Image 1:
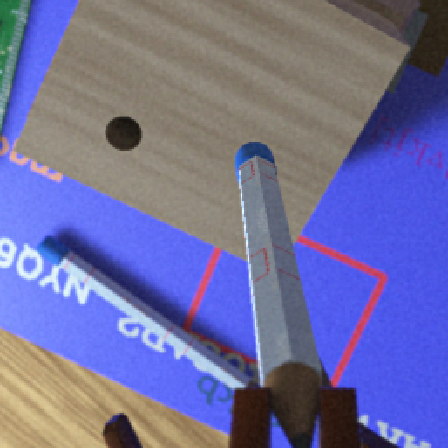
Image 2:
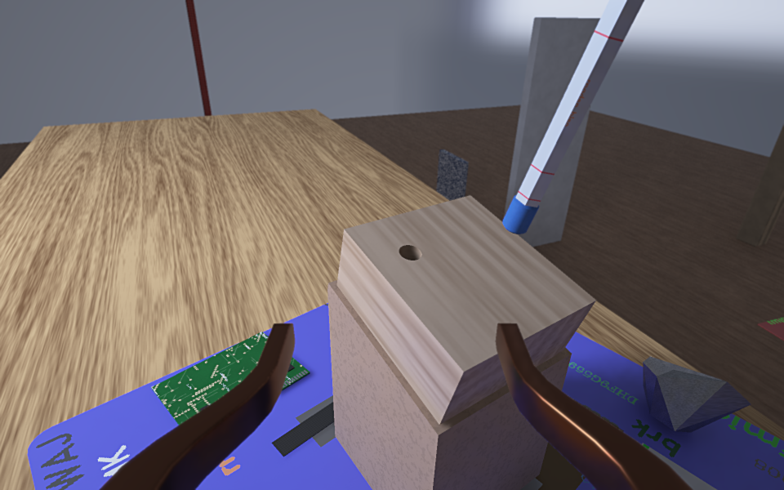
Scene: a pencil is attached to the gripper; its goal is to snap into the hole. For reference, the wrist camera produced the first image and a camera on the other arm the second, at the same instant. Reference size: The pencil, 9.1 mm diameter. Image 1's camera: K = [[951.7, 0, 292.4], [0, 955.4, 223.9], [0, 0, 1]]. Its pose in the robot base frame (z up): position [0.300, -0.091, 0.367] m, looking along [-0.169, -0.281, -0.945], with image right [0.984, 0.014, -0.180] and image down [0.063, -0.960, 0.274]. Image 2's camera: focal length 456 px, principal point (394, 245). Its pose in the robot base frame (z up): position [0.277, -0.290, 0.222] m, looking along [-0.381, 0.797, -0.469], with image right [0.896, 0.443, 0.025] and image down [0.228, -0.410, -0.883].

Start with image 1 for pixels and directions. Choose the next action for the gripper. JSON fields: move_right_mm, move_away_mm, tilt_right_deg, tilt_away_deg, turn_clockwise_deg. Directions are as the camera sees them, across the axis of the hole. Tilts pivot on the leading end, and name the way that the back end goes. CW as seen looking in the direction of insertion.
{"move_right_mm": -32.7, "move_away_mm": 10.3, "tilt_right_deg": -2, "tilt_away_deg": 3, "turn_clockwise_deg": 0}
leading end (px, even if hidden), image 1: (254, 159)
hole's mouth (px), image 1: (123, 133)
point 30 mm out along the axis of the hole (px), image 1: (108, 172)
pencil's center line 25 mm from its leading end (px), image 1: (259, 192)
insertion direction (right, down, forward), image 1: [-0.04, -0.39, 0.92]
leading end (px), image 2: (513, 228)
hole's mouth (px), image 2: (410, 252)
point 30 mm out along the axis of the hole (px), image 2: (425, 192)
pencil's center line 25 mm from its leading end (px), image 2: (543, 167)
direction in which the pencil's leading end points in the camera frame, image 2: [-0.23, 0.76, 0.61]
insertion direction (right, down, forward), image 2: [-0.17, 0.76, 0.63]
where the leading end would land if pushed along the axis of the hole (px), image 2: (489, 284)
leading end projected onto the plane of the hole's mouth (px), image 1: (253, 122)
